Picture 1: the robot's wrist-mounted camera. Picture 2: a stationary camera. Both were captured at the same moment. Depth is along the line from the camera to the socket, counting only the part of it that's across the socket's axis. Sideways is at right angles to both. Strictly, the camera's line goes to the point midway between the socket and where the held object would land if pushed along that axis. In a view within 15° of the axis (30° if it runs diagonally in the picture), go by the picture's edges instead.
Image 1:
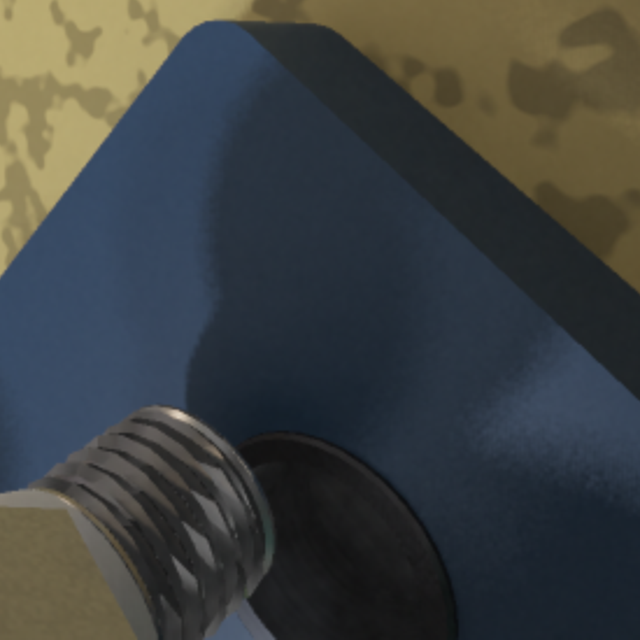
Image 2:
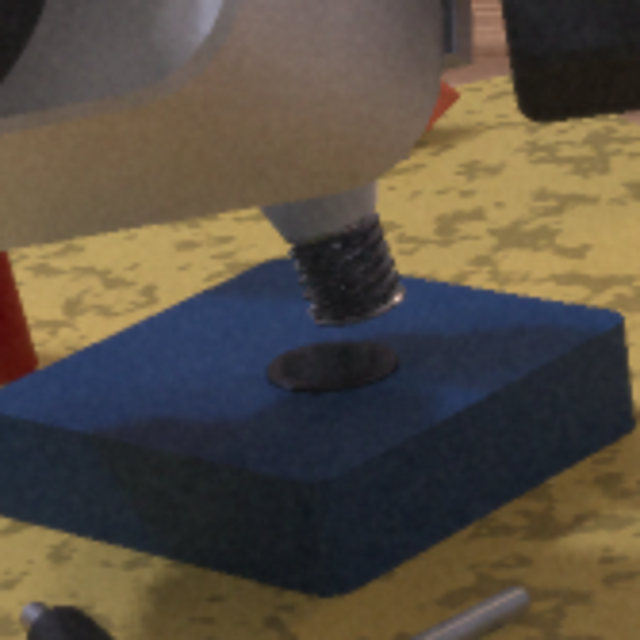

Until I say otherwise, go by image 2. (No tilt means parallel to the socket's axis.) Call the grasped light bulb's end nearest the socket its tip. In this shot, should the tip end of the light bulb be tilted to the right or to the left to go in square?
It should be tilted to the left.
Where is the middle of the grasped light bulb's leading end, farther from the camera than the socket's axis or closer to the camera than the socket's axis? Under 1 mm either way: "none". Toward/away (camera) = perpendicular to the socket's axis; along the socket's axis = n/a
Farther
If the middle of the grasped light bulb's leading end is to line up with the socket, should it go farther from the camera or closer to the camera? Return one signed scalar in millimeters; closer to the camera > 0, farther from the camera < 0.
8.0
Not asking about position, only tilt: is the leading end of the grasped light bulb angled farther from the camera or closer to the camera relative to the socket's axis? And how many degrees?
2° closer
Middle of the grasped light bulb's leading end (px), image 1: [196, 490]
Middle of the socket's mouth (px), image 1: [315, 568]
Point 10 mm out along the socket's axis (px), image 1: [257, 614]
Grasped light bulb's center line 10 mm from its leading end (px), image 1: [127, 549]
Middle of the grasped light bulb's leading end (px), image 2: [360, 309]
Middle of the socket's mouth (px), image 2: [331, 363]
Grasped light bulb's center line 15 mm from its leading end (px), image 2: [331, 229]
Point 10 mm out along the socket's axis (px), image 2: [324, 307]
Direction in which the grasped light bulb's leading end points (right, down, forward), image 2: [0.35, 0.92, 0.18]
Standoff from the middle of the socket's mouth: 6.2 mm
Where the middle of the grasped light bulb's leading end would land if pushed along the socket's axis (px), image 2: [364, 342]
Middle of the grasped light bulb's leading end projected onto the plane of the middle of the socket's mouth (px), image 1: [232, 469]
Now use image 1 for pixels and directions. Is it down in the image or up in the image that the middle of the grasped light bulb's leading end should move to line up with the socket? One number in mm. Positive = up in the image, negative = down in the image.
-9.8
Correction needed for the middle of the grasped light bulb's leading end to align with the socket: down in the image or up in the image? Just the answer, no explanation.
Down
